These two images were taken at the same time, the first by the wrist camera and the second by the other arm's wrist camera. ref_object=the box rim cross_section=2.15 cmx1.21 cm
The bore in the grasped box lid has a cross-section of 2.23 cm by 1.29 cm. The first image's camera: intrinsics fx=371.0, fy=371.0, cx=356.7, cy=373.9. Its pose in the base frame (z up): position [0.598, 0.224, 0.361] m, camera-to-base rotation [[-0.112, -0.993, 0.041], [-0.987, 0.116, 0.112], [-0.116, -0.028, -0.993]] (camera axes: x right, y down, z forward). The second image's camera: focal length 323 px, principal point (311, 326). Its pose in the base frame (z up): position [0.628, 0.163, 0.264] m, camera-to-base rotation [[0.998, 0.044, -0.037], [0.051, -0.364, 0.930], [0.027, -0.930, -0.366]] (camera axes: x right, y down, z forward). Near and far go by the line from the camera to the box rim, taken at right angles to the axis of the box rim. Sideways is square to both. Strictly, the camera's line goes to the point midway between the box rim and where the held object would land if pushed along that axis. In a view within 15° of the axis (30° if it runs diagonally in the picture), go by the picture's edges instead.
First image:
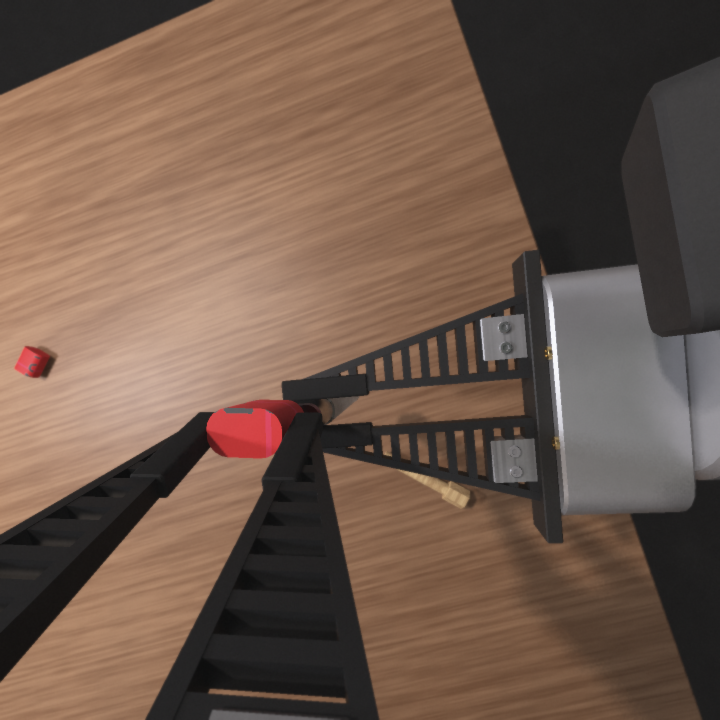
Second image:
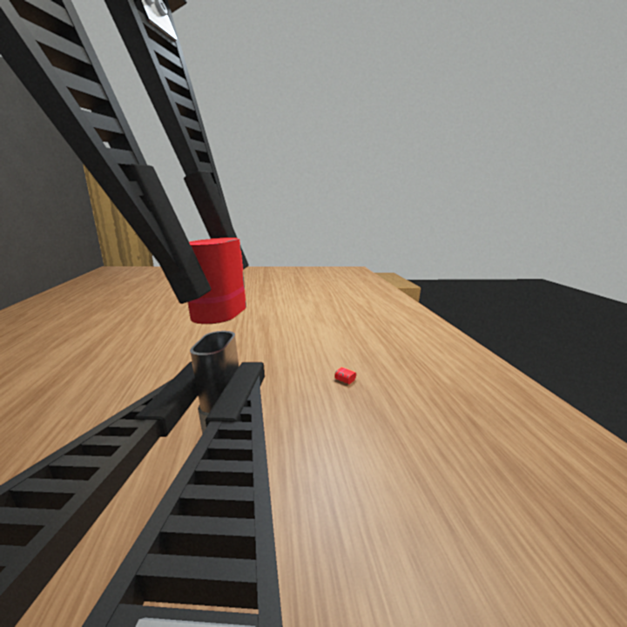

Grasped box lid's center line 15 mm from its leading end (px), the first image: (257, 427)
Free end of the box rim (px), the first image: (296, 419)
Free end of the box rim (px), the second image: (213, 341)
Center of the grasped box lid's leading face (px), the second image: (220, 313)
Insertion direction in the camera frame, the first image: [0.12, -0.03, 0.99]
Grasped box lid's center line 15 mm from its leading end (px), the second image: (214, 272)
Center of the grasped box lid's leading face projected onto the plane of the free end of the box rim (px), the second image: (223, 335)
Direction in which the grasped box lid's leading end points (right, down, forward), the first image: [0.14, -0.04, 0.99]

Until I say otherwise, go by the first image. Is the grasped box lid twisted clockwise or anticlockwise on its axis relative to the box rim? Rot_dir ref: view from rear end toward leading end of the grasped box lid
Clockwise

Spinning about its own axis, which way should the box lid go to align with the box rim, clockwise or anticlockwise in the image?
It should go anticlockwise.
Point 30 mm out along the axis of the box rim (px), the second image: (200, 256)

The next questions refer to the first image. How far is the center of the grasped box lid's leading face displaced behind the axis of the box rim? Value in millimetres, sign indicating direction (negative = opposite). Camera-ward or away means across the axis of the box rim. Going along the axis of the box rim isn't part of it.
5.1

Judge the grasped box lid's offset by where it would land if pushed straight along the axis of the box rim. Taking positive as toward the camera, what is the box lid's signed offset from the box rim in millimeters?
-5.1 mm
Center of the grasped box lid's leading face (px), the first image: (273, 420)
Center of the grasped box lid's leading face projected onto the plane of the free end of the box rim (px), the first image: (281, 416)
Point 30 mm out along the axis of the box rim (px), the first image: (269, 433)
